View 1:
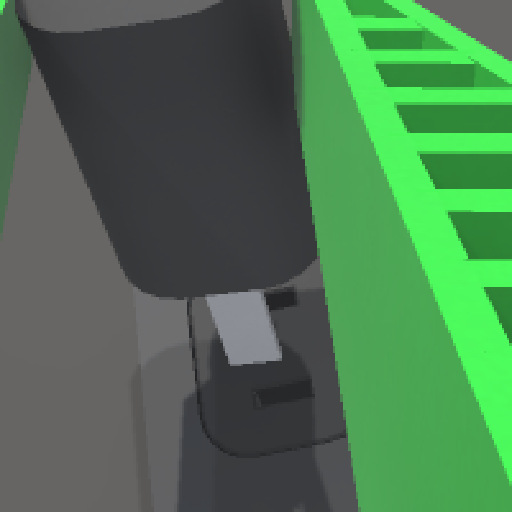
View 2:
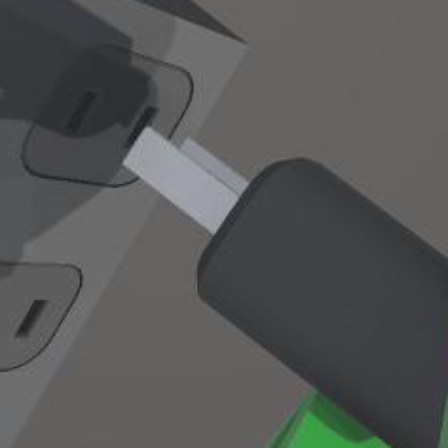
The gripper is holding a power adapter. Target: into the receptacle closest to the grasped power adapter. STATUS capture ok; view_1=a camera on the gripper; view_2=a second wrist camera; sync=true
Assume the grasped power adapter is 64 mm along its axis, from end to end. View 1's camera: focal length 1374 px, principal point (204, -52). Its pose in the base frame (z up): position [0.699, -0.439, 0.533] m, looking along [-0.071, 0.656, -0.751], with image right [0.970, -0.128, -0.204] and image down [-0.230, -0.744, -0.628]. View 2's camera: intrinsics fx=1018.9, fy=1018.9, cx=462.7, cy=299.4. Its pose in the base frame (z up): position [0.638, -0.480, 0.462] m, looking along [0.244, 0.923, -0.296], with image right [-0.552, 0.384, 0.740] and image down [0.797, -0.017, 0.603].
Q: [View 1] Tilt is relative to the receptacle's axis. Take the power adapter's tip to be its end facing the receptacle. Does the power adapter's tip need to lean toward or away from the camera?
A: It needs to lean away from the camera.
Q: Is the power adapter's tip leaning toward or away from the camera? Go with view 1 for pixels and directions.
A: It's leaning toward the camera.
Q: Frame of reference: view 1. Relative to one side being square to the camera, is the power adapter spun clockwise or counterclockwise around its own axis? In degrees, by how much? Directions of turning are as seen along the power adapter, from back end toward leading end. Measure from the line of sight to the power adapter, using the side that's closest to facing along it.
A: Clockwise, 15°
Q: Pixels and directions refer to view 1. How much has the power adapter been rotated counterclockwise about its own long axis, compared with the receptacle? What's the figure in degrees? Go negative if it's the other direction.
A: -6
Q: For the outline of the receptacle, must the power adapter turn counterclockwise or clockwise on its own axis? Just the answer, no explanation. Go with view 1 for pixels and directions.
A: Counterclockwise
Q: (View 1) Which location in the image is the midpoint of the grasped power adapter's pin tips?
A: (255, 315)
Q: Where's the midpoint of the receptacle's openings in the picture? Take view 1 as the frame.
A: (275, 345)
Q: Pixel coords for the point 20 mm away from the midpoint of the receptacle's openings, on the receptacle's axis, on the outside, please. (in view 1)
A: (247, 277)
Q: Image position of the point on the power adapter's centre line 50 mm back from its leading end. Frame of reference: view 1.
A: (162, 31)
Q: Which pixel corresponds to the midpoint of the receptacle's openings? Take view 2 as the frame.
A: (113, 121)
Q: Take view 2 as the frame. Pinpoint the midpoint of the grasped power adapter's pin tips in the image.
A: (156, 149)
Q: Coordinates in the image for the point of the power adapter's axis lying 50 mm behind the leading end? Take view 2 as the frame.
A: (427, 356)
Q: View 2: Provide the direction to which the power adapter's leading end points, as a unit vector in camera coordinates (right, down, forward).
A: [-0.79, -0.60, 0.12]
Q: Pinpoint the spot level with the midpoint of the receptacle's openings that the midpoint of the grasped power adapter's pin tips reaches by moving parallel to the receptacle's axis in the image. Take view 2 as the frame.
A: (118, 116)
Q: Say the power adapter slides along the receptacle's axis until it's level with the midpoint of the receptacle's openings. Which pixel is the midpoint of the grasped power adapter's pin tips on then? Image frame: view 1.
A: (267, 343)
